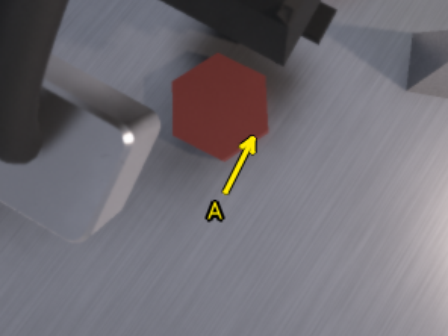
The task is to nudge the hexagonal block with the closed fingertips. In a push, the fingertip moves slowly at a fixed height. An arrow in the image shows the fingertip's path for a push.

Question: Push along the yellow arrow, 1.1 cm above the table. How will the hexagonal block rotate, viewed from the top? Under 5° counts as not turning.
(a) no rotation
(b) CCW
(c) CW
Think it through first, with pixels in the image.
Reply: The push goes from (225, 192) to (252, 138).
In the image, it goes mostly up.
The center of mass is at (221, 107).
The push's line passes right of the center of mass.
Pushing up, right of the center of mass, turns it counterclockwise.
Answer: b
